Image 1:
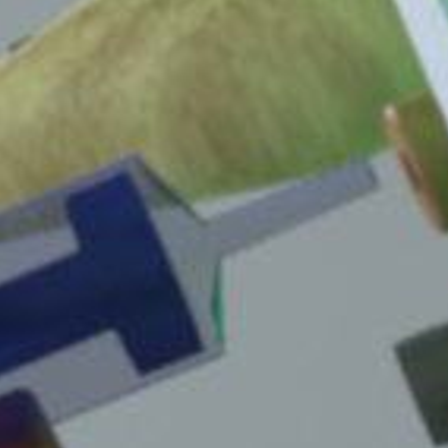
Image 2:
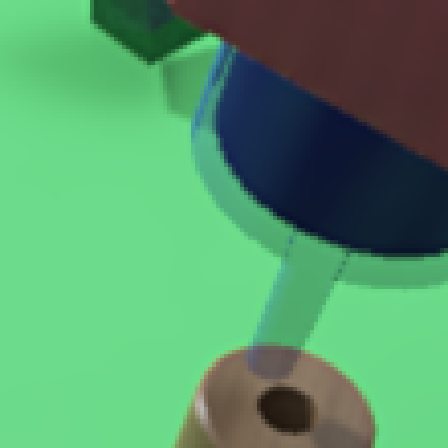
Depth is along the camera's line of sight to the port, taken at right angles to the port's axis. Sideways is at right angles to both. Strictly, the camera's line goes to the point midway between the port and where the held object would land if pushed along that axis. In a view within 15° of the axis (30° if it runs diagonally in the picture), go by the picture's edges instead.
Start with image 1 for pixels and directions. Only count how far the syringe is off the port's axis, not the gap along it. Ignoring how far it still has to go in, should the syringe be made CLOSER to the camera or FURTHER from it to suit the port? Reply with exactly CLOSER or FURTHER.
CLOSER

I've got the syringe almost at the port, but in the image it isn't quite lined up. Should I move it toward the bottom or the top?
bottom

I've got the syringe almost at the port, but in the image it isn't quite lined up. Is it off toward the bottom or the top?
top

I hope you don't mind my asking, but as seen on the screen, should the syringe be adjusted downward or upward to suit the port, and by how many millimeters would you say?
Downward, 1.2 mm
